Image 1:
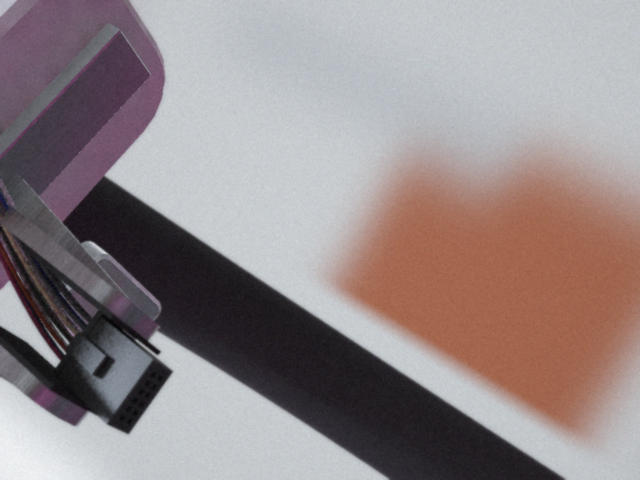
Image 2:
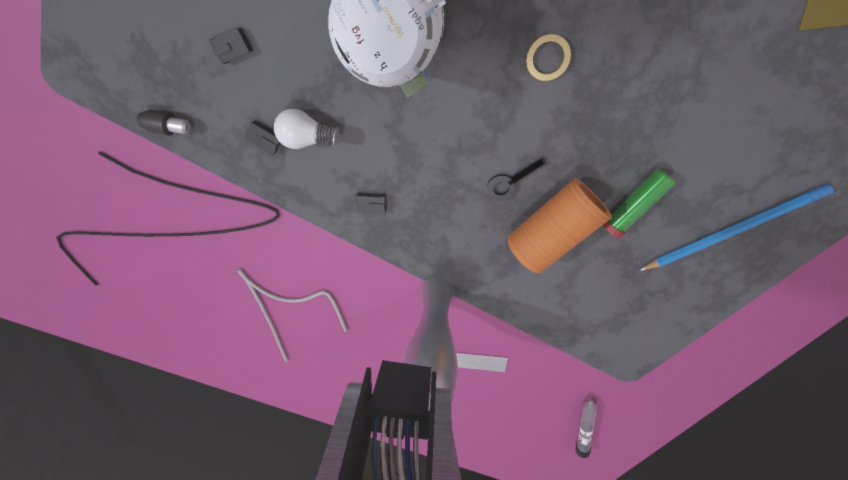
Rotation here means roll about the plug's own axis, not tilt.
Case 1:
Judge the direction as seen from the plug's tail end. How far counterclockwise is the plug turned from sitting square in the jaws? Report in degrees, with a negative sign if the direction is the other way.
-5.0

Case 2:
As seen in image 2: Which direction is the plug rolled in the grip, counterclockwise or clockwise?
Clockwise
